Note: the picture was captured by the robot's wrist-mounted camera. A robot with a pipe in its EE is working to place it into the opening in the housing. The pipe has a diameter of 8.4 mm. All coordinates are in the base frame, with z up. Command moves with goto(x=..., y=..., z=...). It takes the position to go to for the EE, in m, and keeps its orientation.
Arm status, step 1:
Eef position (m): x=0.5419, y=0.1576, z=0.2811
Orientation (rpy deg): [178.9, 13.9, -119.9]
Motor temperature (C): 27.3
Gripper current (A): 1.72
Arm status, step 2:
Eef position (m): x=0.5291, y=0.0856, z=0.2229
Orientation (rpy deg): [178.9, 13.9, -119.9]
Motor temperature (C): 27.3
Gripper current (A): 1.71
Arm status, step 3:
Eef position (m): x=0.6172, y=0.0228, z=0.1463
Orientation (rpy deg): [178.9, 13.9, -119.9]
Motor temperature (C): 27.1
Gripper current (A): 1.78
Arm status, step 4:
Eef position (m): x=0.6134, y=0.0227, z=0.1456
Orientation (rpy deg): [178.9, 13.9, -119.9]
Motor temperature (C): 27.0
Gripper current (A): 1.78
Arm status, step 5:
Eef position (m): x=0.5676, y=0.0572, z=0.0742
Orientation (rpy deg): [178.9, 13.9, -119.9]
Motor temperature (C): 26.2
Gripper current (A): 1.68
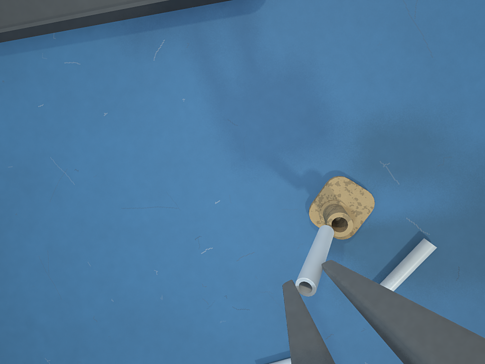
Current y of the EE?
0.0572 m
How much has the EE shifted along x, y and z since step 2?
x=0.0385, y=-0.0284, z=-0.1487
